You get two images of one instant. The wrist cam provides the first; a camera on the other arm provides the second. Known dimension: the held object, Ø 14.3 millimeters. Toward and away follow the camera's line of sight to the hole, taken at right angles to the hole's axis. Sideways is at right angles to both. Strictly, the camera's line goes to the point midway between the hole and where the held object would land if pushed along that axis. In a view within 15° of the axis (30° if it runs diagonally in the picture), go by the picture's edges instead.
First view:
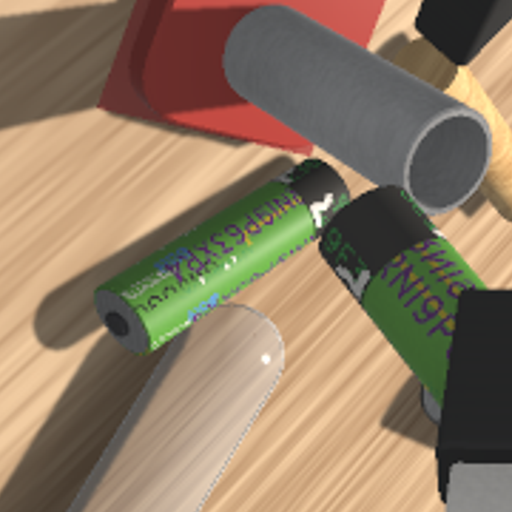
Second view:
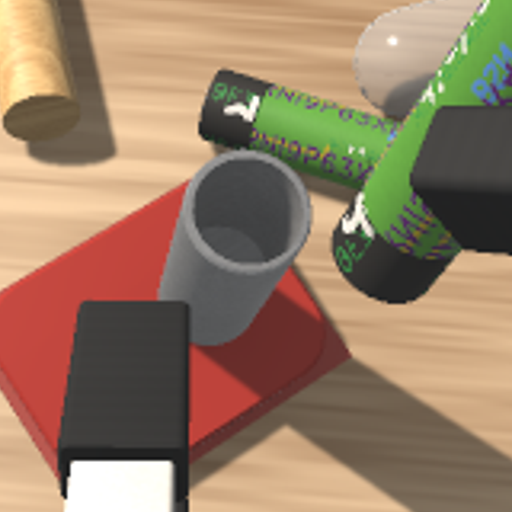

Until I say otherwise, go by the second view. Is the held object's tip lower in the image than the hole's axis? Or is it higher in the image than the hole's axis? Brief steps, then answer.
Tip at [382, 257], hole at [248, 210]
Gap along the axis ≈ 4.0 mm
Pushed straight in, it lands at [374, 265]
Its miss has a component of 50.7 px down in the image
Scale that way ≈ 7.29 px/mm
Offset = 50.7 / 7.29 = 7.0 mm
=> lower
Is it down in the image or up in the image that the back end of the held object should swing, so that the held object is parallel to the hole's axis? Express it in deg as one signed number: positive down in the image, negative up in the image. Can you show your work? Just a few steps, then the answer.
Tip at [382, 257]
30 mm back along its center line: [495, 104]
If it were straight, that would be at [460, 177]
The difference has a component of 82.3 px up in the image
At about 9.04 px/mm, that's 82.3 / 9.04 = 9.1 mm
Its back end leans asin(9.1 / 30) = 18° that way, so its tip points down in the image
=> 18
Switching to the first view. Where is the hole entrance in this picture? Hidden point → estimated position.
[449, 162]
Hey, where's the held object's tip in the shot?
[363, 222]
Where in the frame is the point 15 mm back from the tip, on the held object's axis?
[427, 301]
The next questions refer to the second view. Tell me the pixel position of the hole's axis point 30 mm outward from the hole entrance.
[290, 120]
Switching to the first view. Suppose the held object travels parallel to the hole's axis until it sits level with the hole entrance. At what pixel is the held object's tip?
[345, 210]
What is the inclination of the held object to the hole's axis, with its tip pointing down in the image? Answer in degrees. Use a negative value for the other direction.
-15
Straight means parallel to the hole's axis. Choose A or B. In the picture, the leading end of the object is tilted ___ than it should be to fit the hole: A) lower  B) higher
B
